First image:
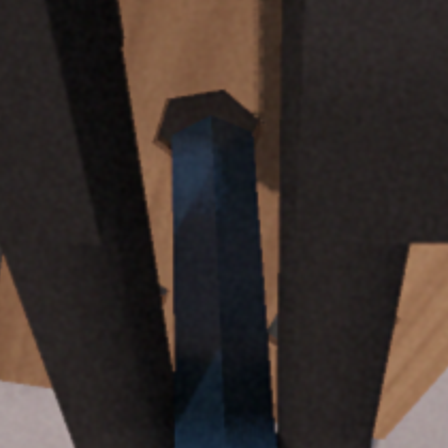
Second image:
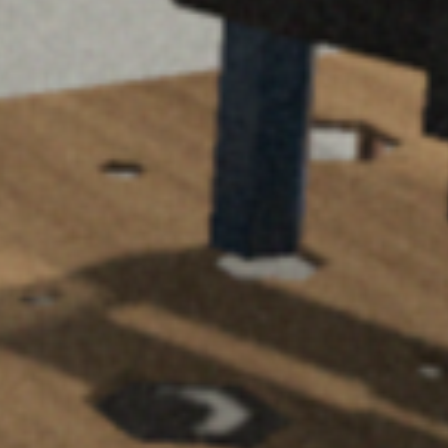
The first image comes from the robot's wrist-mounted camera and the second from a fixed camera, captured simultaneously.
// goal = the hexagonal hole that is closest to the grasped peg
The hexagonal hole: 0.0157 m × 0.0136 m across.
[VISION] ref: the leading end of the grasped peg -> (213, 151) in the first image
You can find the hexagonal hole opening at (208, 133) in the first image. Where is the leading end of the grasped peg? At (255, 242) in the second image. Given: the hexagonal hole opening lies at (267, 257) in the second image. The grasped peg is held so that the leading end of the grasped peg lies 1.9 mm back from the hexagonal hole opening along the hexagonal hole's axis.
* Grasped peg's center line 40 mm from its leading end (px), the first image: (223, 377)
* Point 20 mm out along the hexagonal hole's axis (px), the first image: (207, 237)
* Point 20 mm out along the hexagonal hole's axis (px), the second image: (280, 120)
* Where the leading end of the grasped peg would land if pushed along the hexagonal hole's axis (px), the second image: (254, 255)
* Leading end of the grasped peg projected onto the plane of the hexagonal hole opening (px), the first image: (213, 142)
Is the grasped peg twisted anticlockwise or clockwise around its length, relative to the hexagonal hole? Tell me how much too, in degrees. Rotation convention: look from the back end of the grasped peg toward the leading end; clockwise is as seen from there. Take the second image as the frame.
Anticlockwise, 19 degrees
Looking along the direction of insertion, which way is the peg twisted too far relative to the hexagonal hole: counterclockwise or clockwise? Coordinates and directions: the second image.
counterclockwise
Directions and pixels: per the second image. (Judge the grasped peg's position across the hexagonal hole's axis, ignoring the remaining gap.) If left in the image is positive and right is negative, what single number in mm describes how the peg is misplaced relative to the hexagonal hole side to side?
+1.8 mm
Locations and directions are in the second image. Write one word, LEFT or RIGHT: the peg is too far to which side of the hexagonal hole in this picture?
LEFT
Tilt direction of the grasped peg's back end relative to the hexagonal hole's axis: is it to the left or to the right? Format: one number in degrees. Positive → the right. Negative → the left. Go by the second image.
-1
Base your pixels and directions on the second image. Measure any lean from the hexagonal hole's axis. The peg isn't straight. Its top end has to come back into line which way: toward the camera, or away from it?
away
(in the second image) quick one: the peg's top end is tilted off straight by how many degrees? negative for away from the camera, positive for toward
+2°
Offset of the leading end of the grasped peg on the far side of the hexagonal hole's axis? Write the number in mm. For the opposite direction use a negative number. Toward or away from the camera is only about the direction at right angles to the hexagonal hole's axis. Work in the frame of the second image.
0.6
